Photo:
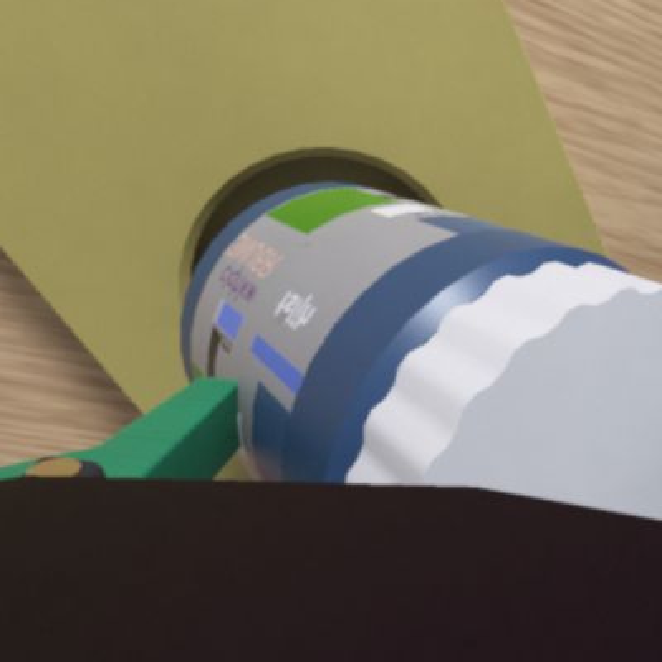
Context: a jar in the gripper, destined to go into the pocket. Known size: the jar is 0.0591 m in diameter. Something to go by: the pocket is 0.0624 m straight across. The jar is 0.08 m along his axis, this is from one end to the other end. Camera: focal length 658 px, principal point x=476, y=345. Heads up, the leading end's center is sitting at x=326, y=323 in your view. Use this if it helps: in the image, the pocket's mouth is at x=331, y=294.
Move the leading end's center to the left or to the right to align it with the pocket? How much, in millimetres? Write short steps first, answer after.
Leading end at x=326, y=323, pocket at x=331, y=294
Gap along the axis ≈ 17.0 mm
Pushed straight in, it lands at x=323, y=301
Its miss has a component of 9.7 px to the left
Scale that way ≈ 4.34 px/mm
Offset = 9.7 / 4.34 = 2.2 mm
Answer: 2.2 mm right
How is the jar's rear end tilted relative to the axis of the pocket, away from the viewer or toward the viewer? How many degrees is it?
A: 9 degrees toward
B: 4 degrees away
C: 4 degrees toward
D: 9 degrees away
B
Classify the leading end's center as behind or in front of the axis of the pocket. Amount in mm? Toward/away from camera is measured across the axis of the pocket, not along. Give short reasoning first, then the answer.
Leading end at x=326, y=323, pocket at x=331, y=294
Gap along the axis ≈ 17.0 mm
Pushed straight in, it lands at x=323, y=301
Its miss has a component of 6.0 px away from the viewer
Scale that way ≈ 4.12 px/mm
Offset = 6.0 / 4.12 = 1.5 mm
Answer: 1.5 mm behind
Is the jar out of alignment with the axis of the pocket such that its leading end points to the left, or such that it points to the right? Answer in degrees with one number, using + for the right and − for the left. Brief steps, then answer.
Leading end at x=326, y=323
50 mm back along its center line: x=458, y=415
If it were straight, that would be at x=342, y=429
The difference has a component of 118.6 px to the right
At about 6.76 px/mm, that's 118.6 / 6.76 = 17.5 mm
Its rear end leans asin(17.5 / 50) = 20° that way, so its leading end points to the left
Answer: -20
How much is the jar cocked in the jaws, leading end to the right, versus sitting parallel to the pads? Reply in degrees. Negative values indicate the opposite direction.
-38
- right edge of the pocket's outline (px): x=459, y=274
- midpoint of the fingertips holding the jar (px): x=479, y=437
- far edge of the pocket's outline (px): x=352, y=411
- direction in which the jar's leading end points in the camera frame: [-0.58, -0.31, 0.75]
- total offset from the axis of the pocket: 2.7 mm
